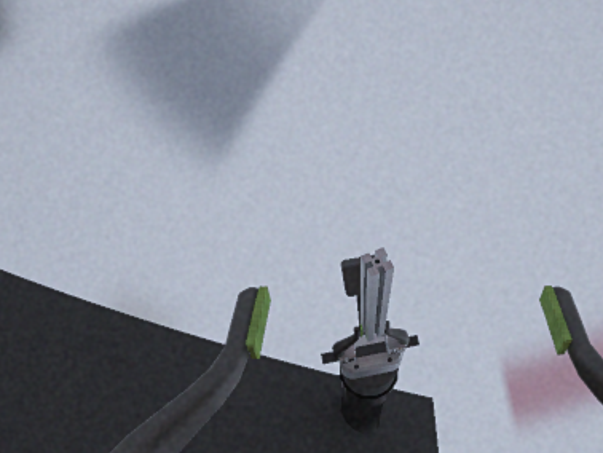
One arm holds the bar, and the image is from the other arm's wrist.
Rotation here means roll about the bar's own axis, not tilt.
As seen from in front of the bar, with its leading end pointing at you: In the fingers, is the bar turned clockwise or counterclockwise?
Counterclockwise
